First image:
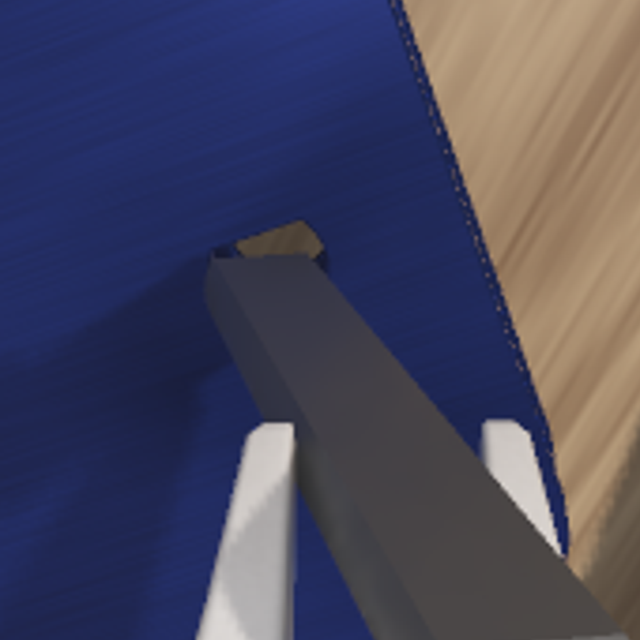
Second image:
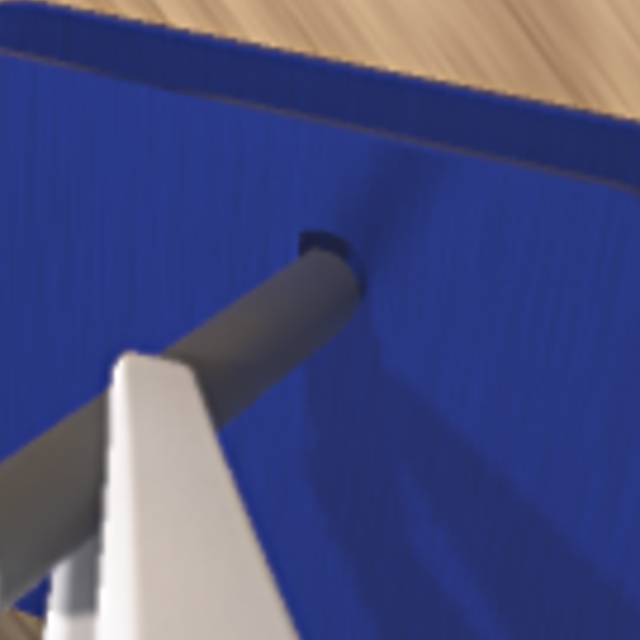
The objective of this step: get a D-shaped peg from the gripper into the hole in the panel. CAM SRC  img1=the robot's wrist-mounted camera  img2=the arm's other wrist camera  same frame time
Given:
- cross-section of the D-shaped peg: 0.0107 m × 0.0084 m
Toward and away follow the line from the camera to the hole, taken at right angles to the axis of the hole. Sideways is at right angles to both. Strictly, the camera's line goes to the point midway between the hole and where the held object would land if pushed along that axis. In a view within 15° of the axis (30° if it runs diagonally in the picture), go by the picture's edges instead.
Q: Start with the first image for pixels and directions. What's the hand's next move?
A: Swing the D-shaped peg's back end 11° left and 7° away from the camera, pivoting on its leading end. Twist it 19° counterclockwise, as seen from its back end. Shift the D-shaped peg 1.0 mm toward the camera. Then push it straight in.
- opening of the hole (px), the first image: x=267, y=267
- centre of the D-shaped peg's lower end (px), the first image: x=261, y=287
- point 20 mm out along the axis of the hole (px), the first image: x=251, y=332
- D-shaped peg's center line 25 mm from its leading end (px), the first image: x=306, y=355
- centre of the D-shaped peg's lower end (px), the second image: x=315, y=293
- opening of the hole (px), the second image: x=321, y=273
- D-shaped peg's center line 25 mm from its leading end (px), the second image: x=239, y=350
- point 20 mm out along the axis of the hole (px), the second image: x=256, y=352
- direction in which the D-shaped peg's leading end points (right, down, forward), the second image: [0.48, -0.28, 0.83]
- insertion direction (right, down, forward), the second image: [0.50, -0.48, 0.72]
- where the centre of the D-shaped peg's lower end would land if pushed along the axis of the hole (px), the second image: x=326, y=279
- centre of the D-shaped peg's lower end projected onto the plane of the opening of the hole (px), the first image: x=264, y=276

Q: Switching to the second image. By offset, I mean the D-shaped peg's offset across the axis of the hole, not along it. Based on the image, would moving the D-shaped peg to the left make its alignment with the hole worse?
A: No

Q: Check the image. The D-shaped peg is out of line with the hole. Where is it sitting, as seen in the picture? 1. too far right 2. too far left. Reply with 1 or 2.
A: 1
